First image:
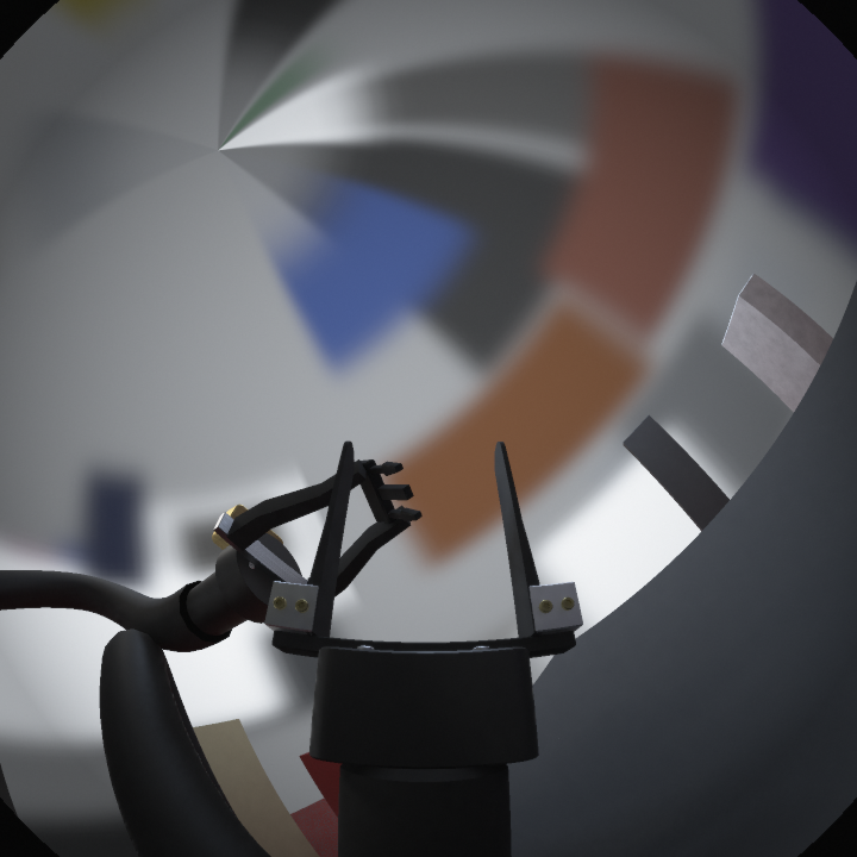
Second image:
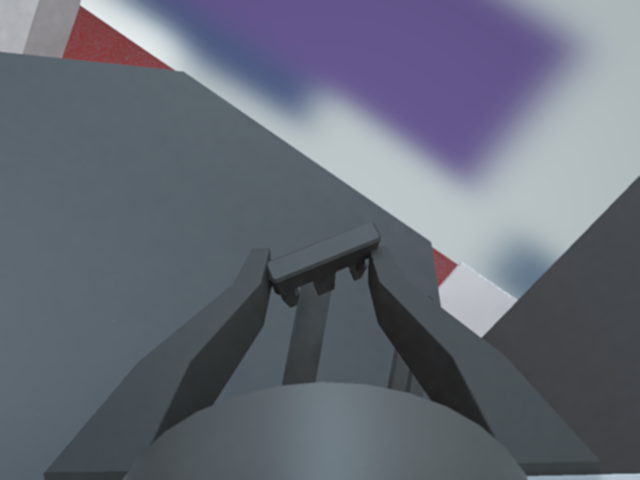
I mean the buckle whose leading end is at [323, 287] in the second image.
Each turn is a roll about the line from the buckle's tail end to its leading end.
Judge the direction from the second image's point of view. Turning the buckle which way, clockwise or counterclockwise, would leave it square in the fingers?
clockwise

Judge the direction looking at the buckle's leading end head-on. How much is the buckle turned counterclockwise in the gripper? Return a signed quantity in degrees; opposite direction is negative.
-23

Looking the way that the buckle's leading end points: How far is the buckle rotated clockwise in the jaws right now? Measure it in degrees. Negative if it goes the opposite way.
-23
